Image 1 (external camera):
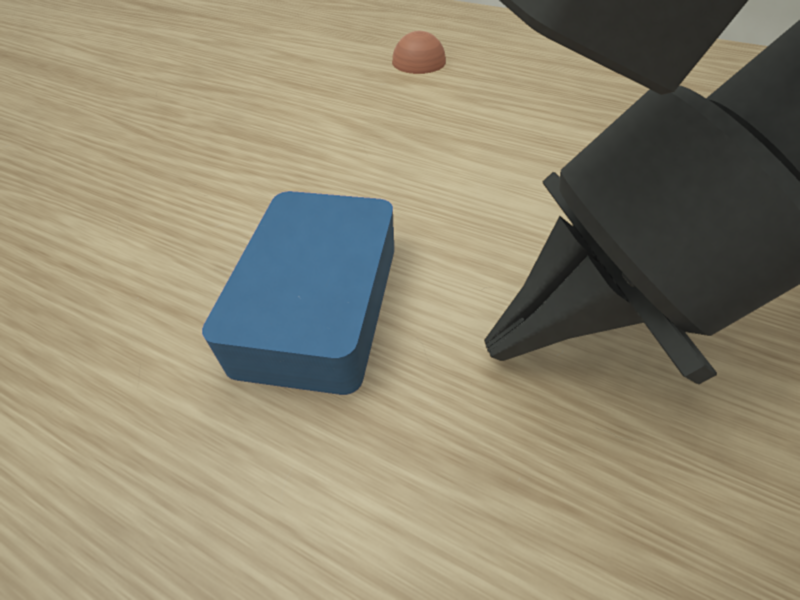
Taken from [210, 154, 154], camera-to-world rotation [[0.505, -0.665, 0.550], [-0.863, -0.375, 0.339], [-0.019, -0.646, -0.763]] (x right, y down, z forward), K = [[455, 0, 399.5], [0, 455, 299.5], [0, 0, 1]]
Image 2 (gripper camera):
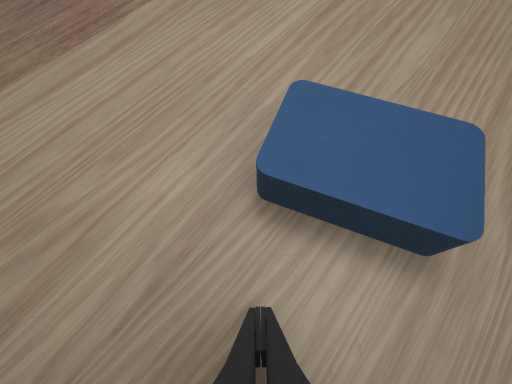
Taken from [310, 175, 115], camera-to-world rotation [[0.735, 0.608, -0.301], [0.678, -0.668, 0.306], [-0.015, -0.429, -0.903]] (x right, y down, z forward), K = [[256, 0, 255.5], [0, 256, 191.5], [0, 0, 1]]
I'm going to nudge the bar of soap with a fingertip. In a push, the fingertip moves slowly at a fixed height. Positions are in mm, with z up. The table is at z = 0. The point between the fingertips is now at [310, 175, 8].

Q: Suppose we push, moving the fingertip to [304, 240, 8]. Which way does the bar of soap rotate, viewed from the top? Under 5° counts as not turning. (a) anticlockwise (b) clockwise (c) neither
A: c

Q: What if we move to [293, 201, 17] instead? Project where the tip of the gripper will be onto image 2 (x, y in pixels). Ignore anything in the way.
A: [272, 229]

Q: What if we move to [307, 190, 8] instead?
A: [277, 277]

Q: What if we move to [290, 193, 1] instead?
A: [252, 247]

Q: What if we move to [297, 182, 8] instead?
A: [245, 275]
